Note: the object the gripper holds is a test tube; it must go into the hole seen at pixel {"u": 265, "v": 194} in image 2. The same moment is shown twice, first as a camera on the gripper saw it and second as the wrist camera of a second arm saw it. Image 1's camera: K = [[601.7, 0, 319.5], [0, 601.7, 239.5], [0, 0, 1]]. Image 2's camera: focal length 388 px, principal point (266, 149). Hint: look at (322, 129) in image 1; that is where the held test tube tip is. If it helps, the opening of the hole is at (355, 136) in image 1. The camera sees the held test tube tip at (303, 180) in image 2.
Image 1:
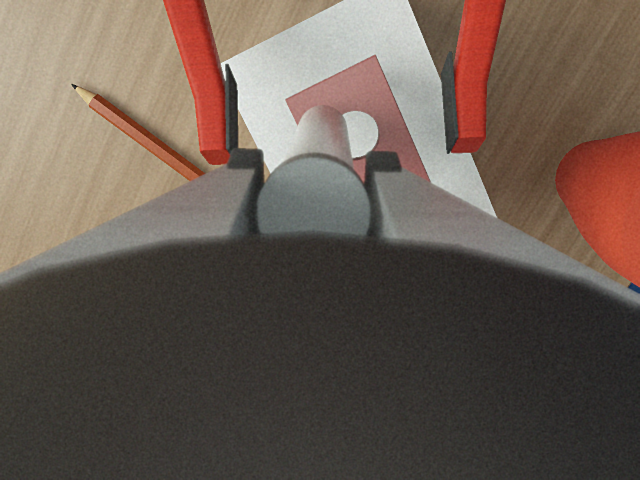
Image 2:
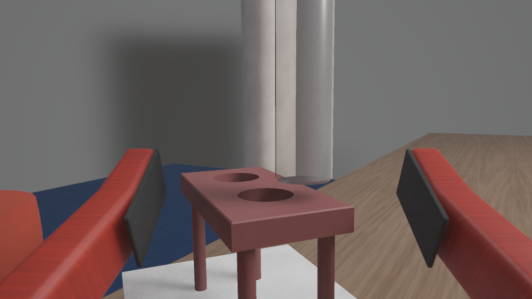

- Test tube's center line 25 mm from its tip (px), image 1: (321, 141)
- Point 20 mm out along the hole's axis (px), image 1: (358, 143)
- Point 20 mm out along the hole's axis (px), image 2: (264, 129)
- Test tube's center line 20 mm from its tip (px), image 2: (303, 112)
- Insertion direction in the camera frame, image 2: [0.01, 0.99, 0.13]
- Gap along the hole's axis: 5.1 mm
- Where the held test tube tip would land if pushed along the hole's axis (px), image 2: (303, 196)
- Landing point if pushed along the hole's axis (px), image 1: (323, 128)
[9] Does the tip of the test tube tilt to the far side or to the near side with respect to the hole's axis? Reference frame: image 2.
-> Near side
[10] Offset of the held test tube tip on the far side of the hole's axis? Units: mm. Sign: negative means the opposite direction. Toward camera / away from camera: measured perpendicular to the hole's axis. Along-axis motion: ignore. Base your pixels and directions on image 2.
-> -3.0
